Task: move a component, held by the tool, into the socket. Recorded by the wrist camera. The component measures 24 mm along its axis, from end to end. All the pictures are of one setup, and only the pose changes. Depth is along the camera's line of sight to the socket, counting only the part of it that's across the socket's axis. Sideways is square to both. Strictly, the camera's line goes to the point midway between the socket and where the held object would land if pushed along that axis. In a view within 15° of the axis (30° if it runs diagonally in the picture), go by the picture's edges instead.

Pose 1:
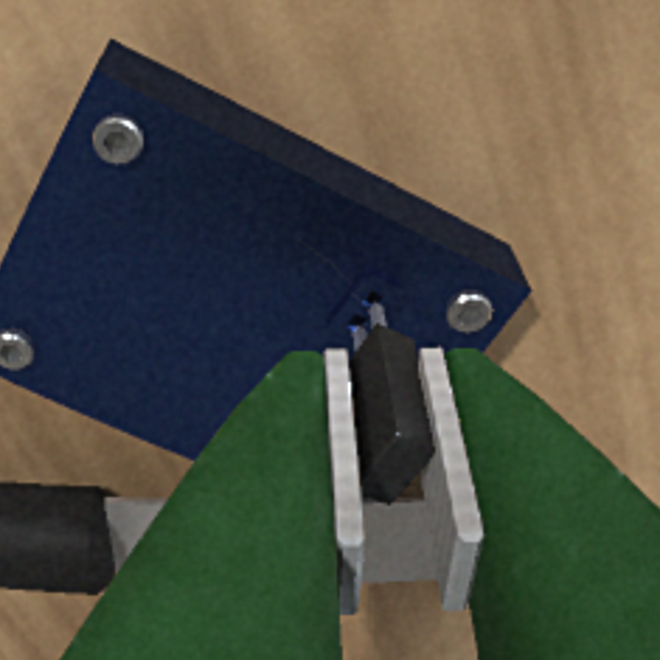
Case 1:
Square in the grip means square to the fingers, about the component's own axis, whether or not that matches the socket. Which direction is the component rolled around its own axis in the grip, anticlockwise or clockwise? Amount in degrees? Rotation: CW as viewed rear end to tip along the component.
Clockwise, 29 deg

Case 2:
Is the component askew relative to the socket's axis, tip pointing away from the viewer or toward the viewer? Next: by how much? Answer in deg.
0 deg

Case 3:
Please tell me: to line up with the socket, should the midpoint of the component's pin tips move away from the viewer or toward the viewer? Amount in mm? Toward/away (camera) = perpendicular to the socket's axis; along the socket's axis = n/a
0.0 mm

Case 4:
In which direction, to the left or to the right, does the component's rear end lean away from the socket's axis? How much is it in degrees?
0 deg
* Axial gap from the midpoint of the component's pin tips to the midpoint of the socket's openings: 1.6 mm

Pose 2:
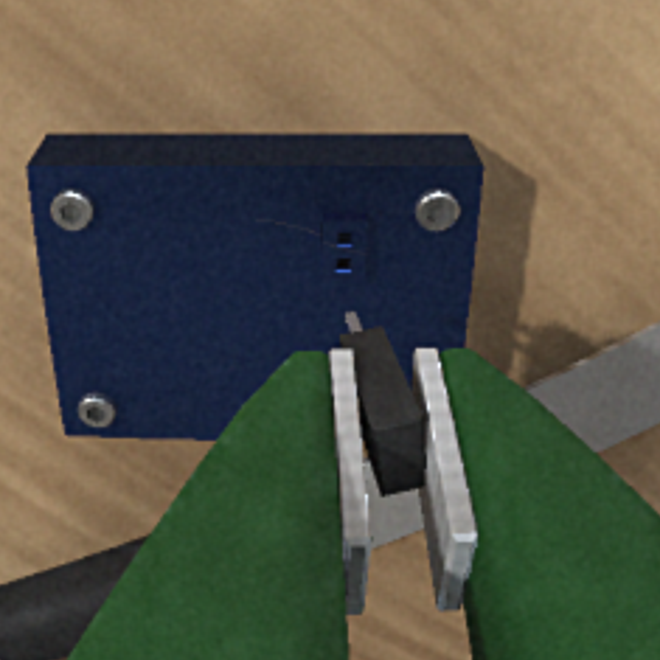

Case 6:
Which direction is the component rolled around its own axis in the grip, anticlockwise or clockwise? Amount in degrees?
Anticlockwise, 9 deg

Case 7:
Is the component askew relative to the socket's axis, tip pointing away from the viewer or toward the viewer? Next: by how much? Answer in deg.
Away, 4 deg

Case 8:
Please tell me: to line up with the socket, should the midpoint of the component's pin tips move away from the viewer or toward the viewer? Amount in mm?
Toward, 3.2 mm

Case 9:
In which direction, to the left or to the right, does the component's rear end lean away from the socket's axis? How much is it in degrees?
Right, 7 deg
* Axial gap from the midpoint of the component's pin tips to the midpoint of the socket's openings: 12.2 mm

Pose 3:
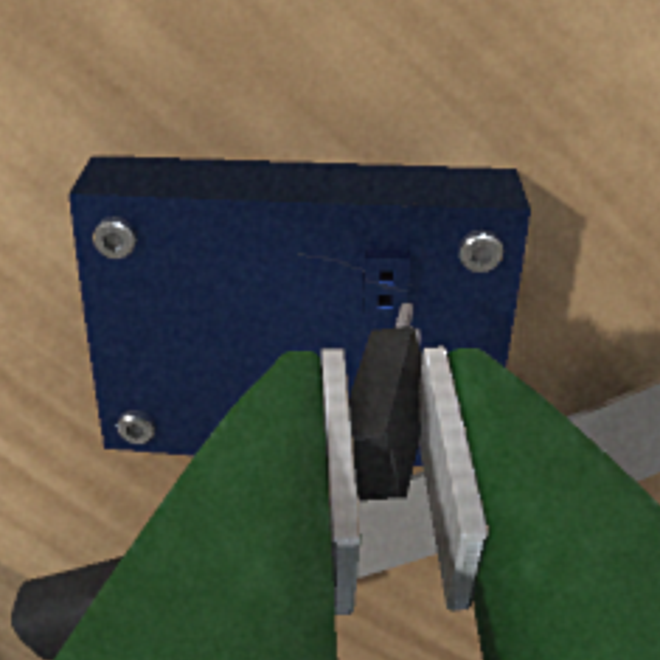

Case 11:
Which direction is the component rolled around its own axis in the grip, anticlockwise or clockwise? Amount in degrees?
Anticlockwise, 18 deg

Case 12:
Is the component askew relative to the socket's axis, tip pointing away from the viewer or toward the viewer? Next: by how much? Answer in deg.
Away, 2 deg

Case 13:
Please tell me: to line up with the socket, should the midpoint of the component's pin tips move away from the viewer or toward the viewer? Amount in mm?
Away, 1.8 mm

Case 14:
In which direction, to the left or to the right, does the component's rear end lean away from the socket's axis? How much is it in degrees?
Left, 11 deg
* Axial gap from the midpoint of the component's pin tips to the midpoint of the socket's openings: 9.2 mm

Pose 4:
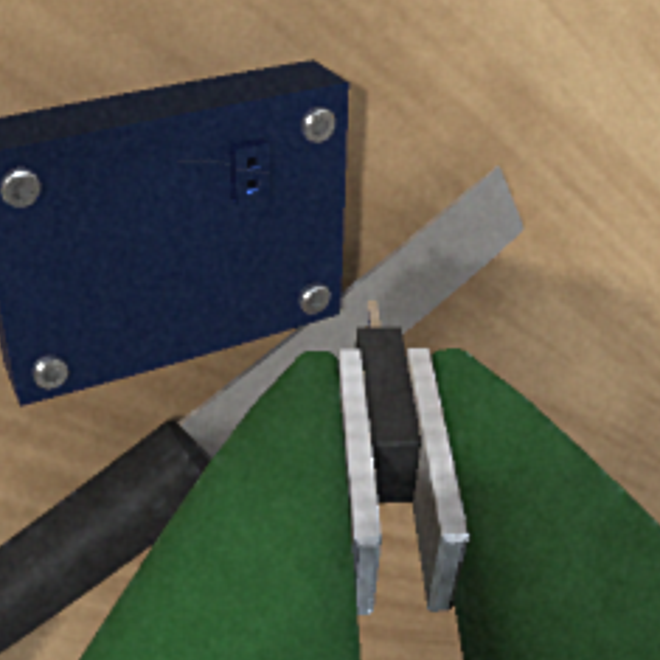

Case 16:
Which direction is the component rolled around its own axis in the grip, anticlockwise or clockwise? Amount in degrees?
0 deg

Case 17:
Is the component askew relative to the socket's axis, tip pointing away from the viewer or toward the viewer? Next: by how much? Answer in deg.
Away, 18 deg

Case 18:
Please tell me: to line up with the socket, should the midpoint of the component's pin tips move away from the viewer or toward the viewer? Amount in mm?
Away, 2.0 mm

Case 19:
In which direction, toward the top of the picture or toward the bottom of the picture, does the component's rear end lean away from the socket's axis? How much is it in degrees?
Down, 21 deg
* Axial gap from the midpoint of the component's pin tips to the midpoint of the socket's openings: 37.1 mm

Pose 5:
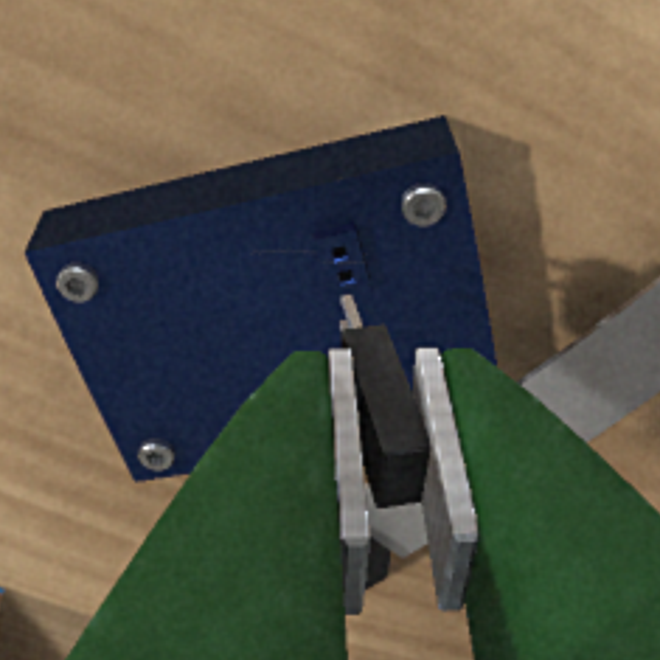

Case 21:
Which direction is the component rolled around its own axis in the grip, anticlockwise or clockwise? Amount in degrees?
0 deg

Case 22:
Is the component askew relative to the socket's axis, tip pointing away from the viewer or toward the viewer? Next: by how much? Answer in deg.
Toward, 5 deg

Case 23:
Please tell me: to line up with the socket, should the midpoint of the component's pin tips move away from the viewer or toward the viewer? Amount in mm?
Away, 1.6 mm

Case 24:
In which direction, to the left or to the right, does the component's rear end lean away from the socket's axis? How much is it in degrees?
Right, 9 deg
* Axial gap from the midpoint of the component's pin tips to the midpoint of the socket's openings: 11.9 mm

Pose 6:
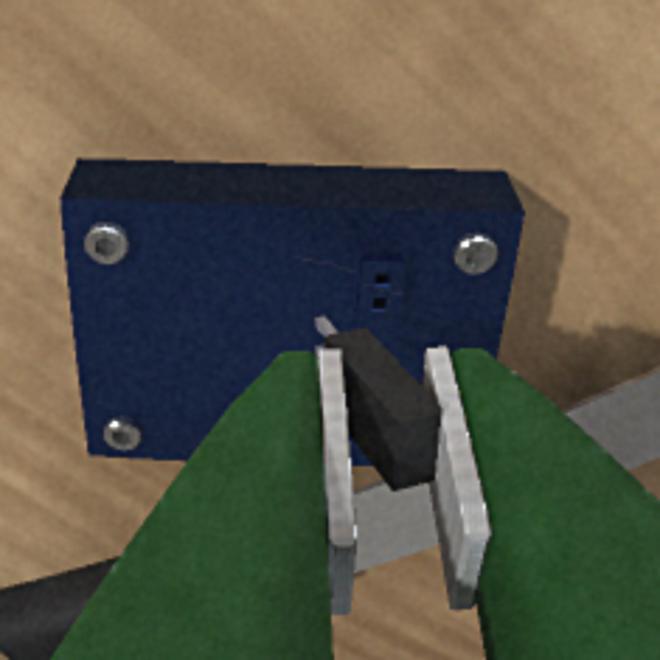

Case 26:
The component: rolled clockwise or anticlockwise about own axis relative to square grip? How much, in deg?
Anticlockwise, 2 deg

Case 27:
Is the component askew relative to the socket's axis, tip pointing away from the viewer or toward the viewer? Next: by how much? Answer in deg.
Away, 7 deg

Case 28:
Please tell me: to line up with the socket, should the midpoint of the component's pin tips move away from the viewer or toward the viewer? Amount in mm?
Away, 2.0 mm

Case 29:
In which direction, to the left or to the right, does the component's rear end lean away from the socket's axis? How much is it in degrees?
Right, 20 deg
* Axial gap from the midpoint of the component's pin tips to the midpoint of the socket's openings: 9.8 mm
